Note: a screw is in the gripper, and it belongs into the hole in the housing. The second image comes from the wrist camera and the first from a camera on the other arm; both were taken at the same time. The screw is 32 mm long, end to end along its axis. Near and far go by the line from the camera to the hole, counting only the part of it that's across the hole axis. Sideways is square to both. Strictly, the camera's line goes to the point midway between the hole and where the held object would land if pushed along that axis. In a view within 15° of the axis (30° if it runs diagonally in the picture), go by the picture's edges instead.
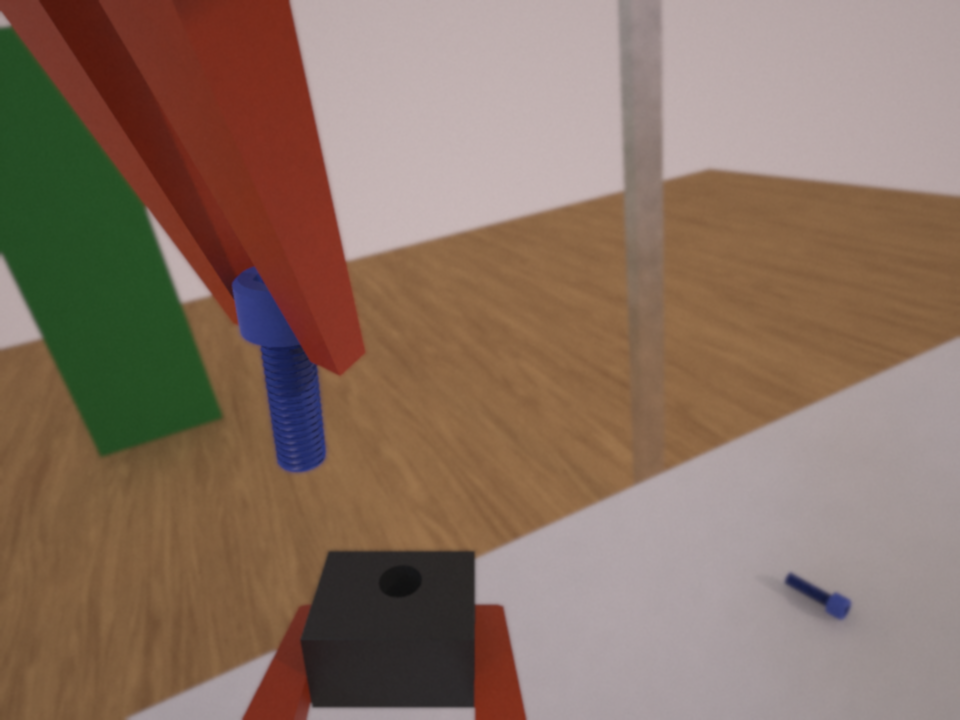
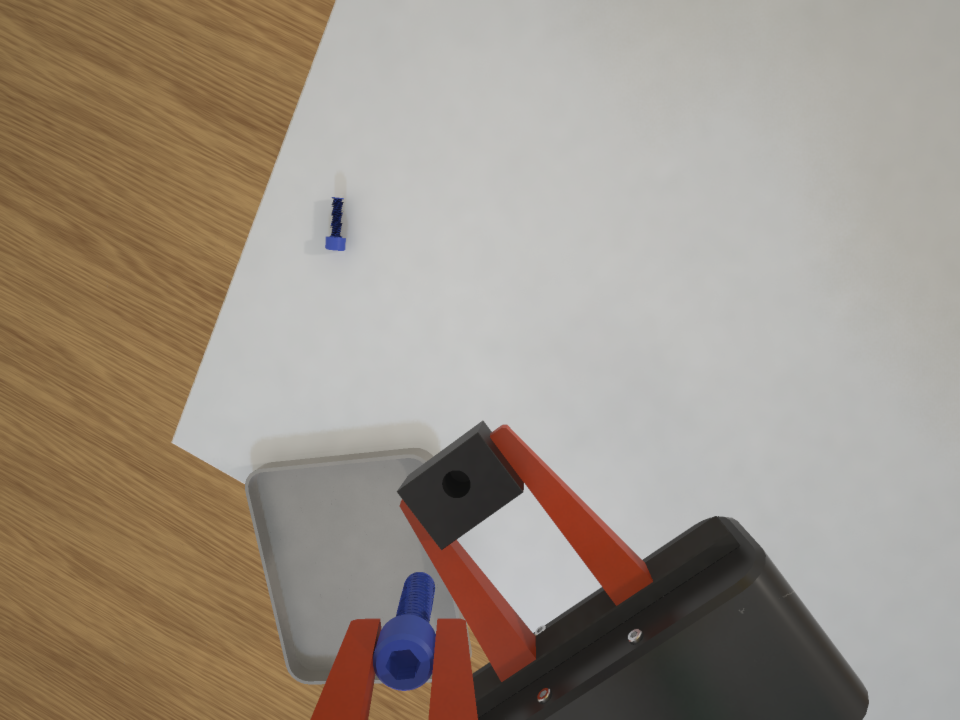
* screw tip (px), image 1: [302, 458]
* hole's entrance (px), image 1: [400, 580]
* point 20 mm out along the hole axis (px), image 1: [394, 501]
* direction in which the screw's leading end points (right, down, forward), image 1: [-0.04, 0.87, 0.49]
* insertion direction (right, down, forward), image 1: [0.00, 0.90, 0.43]
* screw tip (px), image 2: [419, 585]
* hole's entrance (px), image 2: [456, 484]
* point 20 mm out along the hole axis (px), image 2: [447, 505]
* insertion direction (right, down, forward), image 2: [0.09, -0.10, 0.99]
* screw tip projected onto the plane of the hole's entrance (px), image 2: [441, 532]
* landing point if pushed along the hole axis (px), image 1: [325, 618]
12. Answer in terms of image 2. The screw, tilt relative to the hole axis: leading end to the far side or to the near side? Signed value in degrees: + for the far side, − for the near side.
0
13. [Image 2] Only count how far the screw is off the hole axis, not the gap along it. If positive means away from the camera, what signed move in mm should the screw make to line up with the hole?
-15.9 mm
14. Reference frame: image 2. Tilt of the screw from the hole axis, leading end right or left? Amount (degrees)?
left, 5°
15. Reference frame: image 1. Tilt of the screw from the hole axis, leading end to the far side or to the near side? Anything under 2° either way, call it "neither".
far side
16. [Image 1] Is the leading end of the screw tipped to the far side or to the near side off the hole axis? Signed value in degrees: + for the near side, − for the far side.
-5
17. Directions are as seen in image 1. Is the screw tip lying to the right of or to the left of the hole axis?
left
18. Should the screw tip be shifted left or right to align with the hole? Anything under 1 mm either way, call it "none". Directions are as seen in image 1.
right
